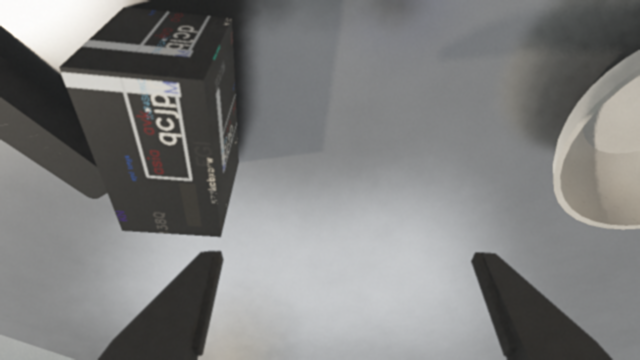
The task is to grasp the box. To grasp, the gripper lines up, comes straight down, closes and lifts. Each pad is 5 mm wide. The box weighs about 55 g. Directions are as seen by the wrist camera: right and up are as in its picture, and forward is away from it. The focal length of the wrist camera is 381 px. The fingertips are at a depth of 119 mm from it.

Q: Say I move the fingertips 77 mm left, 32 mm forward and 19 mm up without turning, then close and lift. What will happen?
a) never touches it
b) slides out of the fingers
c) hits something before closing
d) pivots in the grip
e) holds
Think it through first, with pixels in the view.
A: Open fingertips: (47, 190) and (245, 192)
Their height above the table: 65 mm
Way in: clear.
Between the pads: nothing. They close 9 mm short of it.
Answer: a

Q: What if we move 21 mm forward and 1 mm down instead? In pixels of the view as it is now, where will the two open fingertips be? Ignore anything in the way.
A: (237, 246) and (449, 247)

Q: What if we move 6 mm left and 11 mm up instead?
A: (202, 220) and (451, 222)

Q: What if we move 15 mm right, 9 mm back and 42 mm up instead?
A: (268, 114) and (537, 117)

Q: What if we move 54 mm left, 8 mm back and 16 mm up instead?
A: (30, 204) and (299, 205)
